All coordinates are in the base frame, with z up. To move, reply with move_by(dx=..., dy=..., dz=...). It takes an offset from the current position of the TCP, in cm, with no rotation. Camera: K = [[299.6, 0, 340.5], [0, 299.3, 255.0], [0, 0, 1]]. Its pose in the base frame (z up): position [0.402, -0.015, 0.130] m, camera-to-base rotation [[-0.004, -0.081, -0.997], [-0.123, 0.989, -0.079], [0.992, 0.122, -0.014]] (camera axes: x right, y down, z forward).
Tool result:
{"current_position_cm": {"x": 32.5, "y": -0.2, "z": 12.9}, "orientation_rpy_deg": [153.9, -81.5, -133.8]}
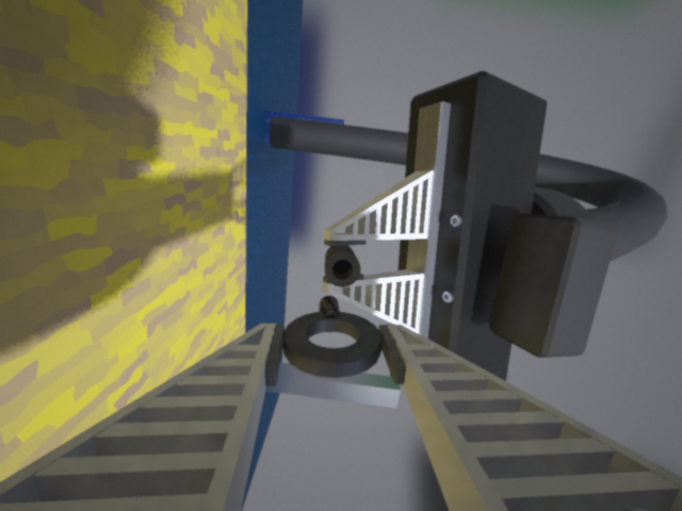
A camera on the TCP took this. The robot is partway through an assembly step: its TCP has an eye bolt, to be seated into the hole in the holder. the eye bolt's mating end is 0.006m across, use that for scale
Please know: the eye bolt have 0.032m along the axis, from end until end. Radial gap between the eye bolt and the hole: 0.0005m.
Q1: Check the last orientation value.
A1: [153.9, -81.5, -133.8]

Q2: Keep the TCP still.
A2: move_by(dx=0.0, dy=0.0, dz=0.0)
